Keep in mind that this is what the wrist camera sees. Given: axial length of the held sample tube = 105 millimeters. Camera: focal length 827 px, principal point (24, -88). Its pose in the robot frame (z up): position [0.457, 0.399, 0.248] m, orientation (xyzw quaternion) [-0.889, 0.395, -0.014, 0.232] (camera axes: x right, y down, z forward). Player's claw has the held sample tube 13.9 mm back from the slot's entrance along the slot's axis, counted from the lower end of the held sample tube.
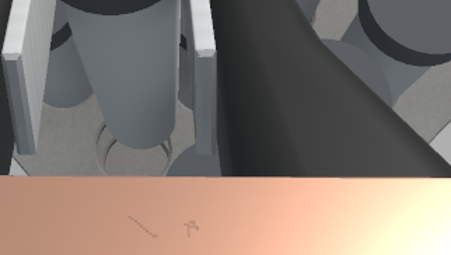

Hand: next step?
Shift the held sample tube 3 mm left and 5 mm toward the bottom of the picture. Then slide it straight in.
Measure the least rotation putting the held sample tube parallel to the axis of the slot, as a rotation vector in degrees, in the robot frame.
[0, 0, 0]
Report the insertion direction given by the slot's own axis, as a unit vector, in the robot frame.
[0.00, 0.00, -1.00]
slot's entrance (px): (132, 147)
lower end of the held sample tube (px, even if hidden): (140, 112)
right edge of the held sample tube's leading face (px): (173, 111)
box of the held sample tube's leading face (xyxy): [107, 80, 173, 146]
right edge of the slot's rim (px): (168, 146)
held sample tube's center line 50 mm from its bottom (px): (130, 49)
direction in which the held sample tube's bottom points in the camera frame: [0.16, 0.42, 0.89]
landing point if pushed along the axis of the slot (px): (142, 125)
